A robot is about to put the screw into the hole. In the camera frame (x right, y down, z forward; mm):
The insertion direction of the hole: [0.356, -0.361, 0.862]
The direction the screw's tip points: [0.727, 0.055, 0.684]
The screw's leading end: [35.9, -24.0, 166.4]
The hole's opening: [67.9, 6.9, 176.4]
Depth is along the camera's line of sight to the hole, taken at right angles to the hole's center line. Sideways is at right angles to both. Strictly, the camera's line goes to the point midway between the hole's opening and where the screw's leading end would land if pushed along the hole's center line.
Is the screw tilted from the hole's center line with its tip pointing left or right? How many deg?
Right, 30.3°

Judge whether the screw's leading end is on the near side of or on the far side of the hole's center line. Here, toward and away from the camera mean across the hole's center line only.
Near side

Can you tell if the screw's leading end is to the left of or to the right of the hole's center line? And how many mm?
Left, 35.4 mm

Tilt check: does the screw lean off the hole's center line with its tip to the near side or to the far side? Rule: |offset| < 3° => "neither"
Far side
